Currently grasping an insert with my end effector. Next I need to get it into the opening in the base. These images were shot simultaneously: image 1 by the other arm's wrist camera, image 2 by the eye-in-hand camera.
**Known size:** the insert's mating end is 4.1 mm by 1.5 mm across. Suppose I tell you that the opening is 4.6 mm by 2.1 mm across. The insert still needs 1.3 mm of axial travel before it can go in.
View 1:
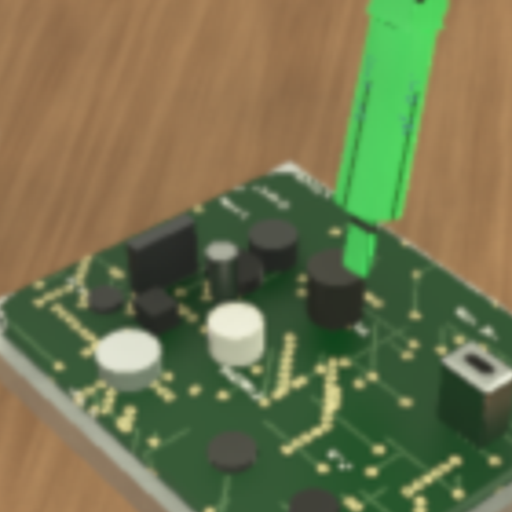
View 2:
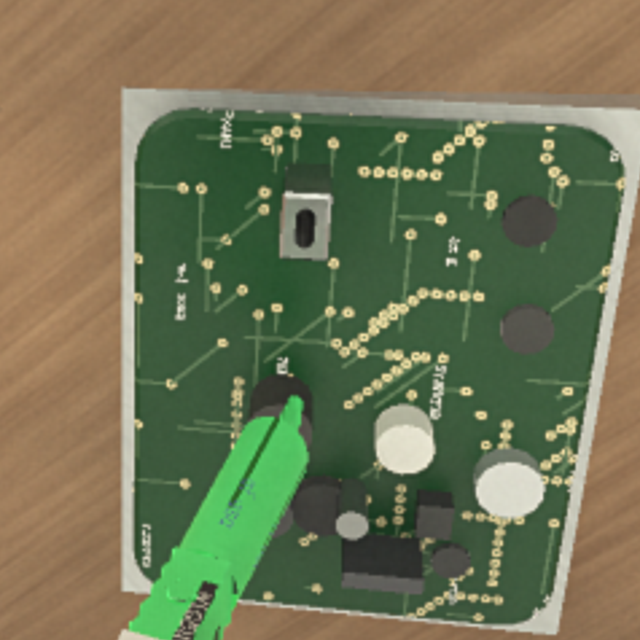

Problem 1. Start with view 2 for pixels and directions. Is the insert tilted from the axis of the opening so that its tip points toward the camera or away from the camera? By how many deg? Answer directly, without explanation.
3 deg toward

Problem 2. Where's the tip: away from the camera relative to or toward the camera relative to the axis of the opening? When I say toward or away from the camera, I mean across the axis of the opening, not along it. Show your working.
View 2: tip at (295,410), opening at (305,228)
View 1: tip at (355,269), opening at (479,364)
Let g be the gap along the axis, d the offset away from view 2's camera, and s the offset to the right in view 2
s ≈ 0.2 mm
In view 2 it looks 20.6 mm out along the axis: 0.39 g + 0.92 d = 20.6
In view 1 it looks 10.1 mm out along the axis: 0.75 g + 0.42 d - 0.5 s = 10.1
Solving: g = 1.4 mm, d = 21.8 mm
Answer: away

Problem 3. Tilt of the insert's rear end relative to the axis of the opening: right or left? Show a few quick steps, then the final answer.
Tip at (295,410)
30 mm back along its center line: (207,575)
If it were straight, that would be at (285,577)
The difference has a component of 78.4 px left
At about 10.84 px/mm, that's 78.4 / 10.84 = 7.2 mm
Its rear end leans asin(7.2 / 30) = 14° that way, so its tip points right
Answer: left

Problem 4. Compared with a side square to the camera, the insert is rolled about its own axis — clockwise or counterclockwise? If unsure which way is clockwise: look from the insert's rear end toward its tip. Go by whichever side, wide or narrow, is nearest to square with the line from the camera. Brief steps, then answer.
Across its tip, its midline runs from (288,409) to (302,412)
Square to the camera, that would run from (289,407) to (301,413)
So it's rolled about 20° counterclockwise
Answer: counterclockwise
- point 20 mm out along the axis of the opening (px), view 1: (495,225)
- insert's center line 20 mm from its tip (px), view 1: (385,117)
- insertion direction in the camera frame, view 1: [-0.03, 0.70, 0.72]
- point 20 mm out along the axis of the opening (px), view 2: (299,311)
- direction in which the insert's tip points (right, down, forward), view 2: [0.39, -0.43, 0.81]
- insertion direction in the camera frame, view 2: [0.16, -0.42, 0.89]
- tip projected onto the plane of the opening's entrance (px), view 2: (295,404)
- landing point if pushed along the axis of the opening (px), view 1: (355,277)
